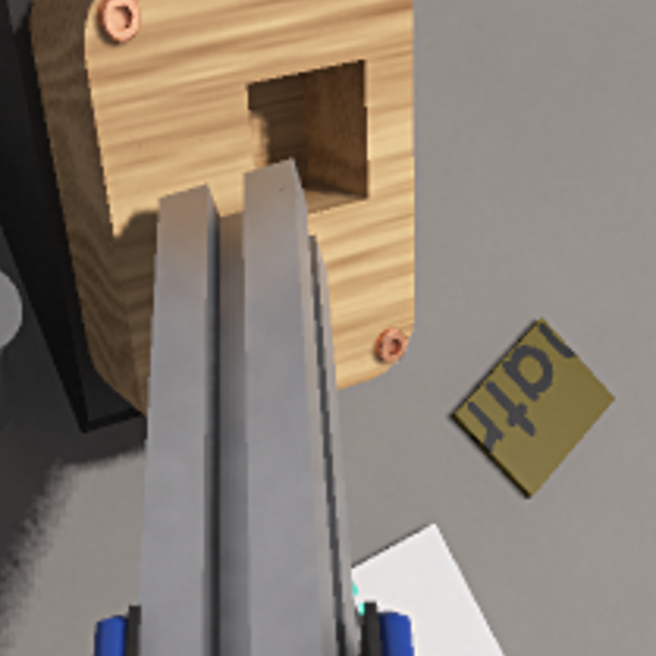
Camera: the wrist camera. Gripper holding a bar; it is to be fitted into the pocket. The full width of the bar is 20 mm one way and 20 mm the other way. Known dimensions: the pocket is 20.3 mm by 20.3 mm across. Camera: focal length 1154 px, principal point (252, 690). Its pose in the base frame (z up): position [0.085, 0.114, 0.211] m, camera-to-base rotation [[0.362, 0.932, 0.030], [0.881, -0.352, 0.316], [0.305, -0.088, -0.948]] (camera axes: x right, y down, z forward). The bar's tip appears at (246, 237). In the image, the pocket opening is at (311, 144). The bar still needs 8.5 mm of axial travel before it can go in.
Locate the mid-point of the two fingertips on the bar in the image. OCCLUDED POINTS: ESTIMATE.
(253, 638)

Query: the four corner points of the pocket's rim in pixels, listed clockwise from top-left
(246, 83), (365, 58), (369, 199), (259, 227)

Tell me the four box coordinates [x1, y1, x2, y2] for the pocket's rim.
[246, 58, 369, 227]

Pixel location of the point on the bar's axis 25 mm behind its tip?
(248, 349)

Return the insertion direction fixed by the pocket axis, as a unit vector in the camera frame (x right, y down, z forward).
[-0.46, -0.51, 0.72]

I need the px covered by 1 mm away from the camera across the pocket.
5.6

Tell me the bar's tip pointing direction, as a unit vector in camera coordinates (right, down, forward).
[-0.01, -0.83, 0.56]

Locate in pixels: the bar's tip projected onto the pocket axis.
(339, 154)

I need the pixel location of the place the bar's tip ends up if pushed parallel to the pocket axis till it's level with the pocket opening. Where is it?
(220, 224)

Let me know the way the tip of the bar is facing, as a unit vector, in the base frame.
[-0.76, 0.46, -0.46]

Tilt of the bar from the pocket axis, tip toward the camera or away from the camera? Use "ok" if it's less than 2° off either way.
away

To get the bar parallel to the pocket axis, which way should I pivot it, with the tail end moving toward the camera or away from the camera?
away

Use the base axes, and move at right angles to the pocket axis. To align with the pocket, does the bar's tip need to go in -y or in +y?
+y

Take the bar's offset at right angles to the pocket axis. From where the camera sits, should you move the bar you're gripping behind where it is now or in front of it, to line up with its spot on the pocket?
Behind

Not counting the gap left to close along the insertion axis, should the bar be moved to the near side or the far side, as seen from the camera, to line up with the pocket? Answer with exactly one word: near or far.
far

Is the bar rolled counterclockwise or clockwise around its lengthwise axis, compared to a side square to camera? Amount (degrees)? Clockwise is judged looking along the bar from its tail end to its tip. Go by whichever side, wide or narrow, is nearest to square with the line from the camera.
16° counterclockwise

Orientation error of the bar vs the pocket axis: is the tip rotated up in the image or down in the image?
up

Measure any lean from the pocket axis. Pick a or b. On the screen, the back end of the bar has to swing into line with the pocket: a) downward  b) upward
b

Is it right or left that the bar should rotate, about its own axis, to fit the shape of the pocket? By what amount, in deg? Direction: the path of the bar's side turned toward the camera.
16° right

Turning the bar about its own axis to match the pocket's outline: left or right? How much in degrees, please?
16° right
